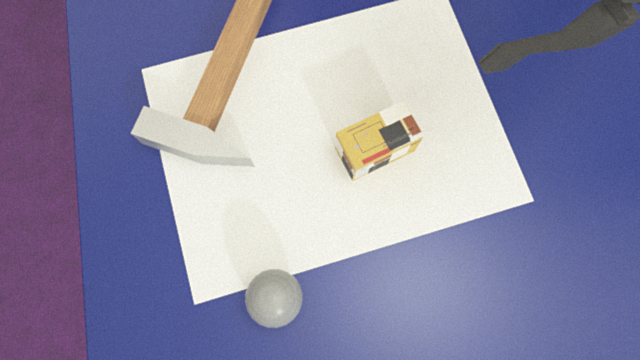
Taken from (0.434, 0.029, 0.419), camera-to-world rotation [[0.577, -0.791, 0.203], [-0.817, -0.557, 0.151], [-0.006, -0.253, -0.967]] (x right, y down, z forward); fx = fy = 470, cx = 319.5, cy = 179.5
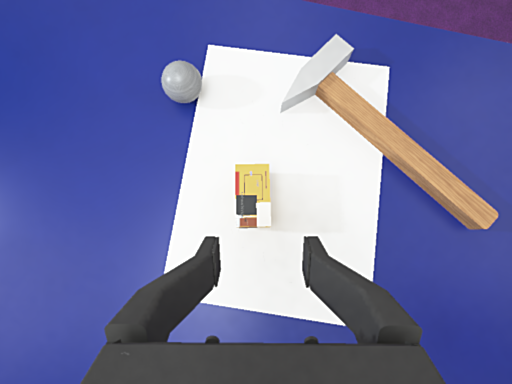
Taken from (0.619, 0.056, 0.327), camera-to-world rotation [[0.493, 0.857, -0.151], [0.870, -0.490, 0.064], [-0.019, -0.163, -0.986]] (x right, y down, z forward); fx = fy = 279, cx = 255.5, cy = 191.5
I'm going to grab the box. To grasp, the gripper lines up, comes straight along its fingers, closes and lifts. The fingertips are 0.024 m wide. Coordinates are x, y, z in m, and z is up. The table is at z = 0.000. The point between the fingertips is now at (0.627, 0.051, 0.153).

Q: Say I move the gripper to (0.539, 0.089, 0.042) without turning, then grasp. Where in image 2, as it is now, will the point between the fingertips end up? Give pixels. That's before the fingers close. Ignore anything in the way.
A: (251, 156)

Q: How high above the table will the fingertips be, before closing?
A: 0.042 m

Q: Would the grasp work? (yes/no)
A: yes
